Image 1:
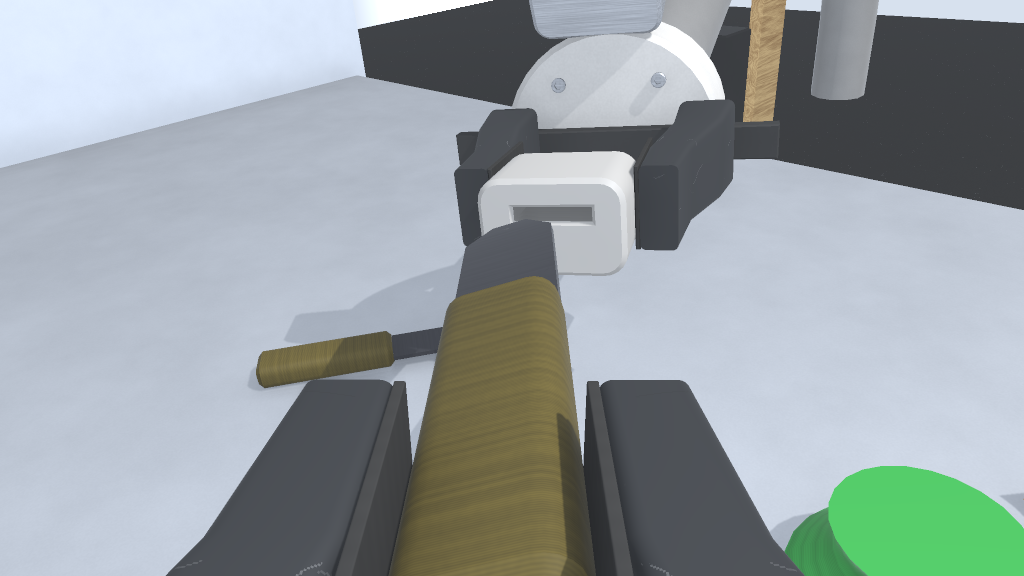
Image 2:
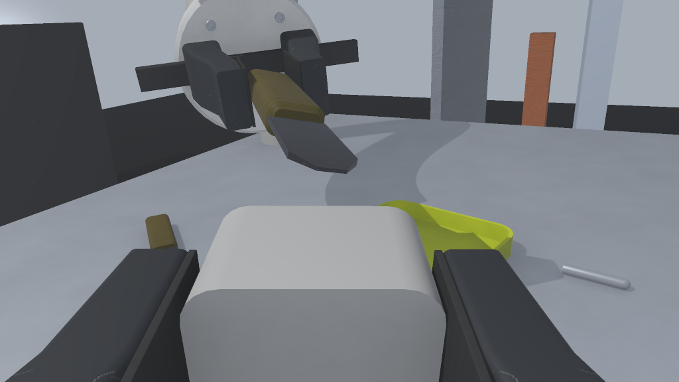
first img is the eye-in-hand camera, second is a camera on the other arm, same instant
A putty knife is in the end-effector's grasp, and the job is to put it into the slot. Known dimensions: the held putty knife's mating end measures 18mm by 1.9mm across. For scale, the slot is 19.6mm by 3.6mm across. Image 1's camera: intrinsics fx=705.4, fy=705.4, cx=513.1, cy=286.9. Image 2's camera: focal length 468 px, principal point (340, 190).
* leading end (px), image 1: (509, 225)
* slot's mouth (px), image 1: (551, 215)
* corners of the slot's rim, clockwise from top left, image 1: (511, 208), (591, 208), (591, 222), (513, 222)
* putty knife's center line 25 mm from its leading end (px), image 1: (507, 273)
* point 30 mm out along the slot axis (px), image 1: (516, 263)
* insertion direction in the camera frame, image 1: [0.29, -0.42, 0.86]
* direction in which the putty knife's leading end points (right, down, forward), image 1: [0.01, -0.42, 0.91]
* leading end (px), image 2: (332, 170)
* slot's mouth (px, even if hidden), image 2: (316, 244)
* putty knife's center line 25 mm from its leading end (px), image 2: (307, 137)
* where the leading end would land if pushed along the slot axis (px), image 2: (331, 218)
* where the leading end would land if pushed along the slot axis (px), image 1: (537, 192)

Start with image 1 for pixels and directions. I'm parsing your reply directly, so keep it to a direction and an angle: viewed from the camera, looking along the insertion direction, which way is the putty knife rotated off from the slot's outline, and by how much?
counterclockwise 12°

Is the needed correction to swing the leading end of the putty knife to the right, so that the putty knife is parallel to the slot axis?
yes

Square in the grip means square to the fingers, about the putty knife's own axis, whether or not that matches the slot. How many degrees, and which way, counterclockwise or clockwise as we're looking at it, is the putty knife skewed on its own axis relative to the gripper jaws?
17 degrees counterclockwise

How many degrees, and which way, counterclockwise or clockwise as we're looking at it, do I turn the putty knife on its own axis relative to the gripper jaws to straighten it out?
17 degrees clockwise

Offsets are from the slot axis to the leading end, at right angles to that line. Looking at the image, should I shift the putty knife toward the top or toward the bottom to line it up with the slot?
Shift it toward the bottom of the image.

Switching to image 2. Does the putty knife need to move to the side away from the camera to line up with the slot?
Yes

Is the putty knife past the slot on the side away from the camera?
No
